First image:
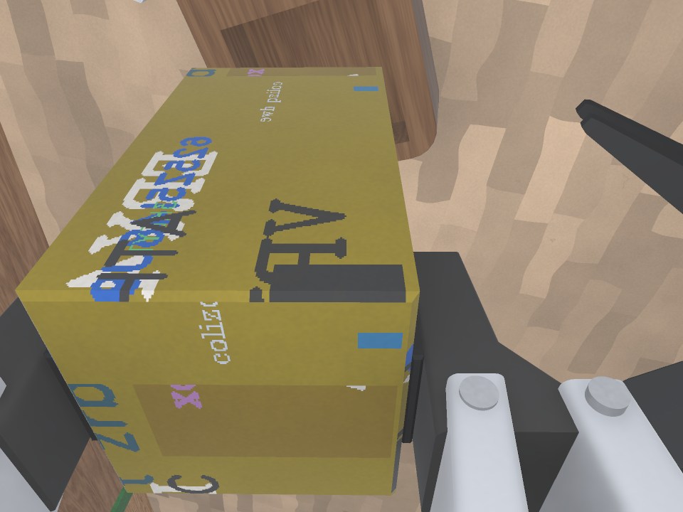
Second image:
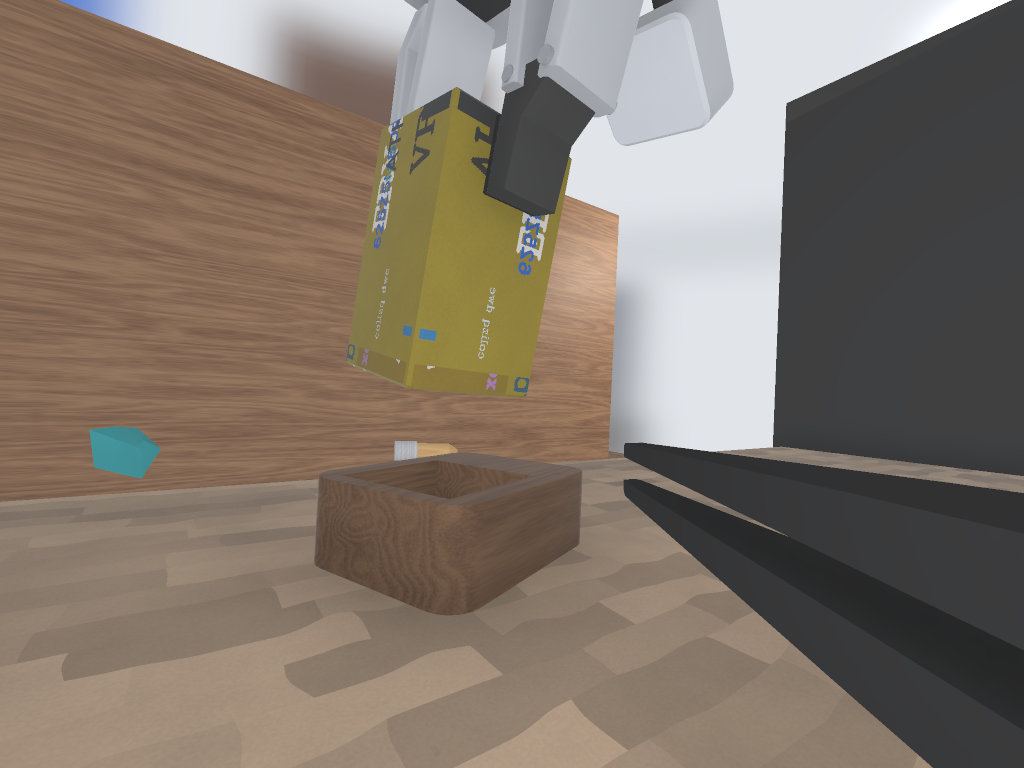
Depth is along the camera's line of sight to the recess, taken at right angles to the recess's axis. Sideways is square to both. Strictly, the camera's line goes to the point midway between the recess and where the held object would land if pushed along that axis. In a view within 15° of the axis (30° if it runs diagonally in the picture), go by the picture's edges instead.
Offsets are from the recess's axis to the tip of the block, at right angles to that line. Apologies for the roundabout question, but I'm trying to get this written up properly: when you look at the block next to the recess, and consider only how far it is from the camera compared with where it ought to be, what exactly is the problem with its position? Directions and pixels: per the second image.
It's too close to the camera

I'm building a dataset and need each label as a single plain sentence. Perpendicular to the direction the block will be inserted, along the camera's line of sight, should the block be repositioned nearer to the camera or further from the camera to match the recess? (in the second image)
It should be repositioned further from the camera.

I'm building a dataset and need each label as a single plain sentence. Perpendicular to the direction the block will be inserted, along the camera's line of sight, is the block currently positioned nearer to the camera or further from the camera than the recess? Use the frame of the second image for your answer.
It is positioned nearer to the camera.

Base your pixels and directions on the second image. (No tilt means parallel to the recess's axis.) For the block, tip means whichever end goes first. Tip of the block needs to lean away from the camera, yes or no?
No

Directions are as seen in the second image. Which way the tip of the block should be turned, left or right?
It should be turned to the right.

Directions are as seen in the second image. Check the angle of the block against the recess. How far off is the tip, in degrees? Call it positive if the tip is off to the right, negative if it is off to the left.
-7°

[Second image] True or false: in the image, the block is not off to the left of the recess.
False

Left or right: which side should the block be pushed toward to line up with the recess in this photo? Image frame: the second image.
right
